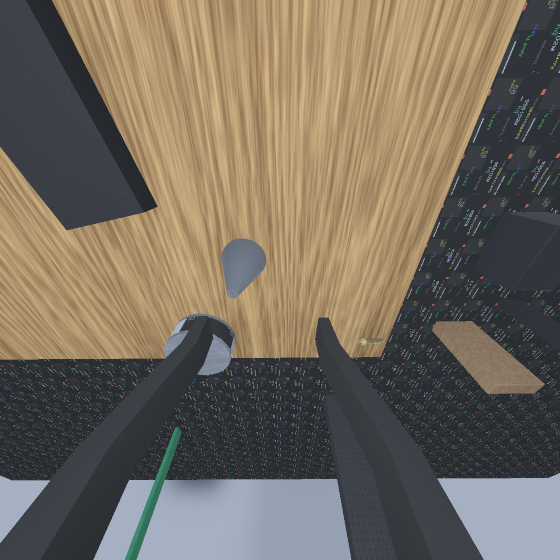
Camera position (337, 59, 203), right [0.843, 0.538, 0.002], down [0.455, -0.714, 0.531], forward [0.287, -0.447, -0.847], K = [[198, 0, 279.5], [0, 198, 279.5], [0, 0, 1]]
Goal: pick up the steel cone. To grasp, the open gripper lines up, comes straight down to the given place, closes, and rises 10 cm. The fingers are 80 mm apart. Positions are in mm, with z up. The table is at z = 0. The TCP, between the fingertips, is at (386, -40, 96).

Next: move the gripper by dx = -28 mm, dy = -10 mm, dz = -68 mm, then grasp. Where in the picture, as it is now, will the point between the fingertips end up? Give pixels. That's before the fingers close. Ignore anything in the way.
(240, 275)

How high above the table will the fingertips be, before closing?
28 mm

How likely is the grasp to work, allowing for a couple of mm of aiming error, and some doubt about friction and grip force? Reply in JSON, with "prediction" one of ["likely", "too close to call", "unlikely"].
{"prediction": "likely"}
